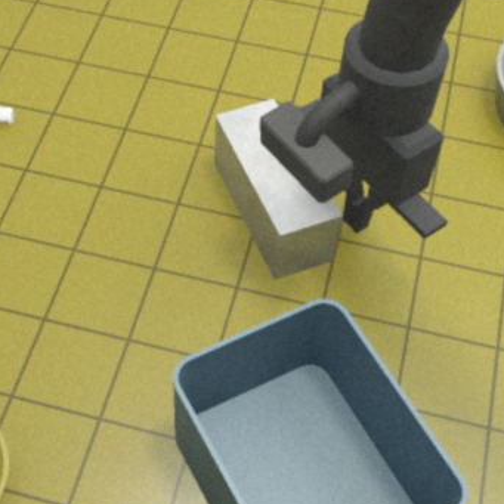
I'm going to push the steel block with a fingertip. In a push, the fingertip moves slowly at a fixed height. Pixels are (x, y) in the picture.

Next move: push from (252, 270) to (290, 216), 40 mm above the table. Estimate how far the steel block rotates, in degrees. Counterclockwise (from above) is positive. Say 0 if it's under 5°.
18
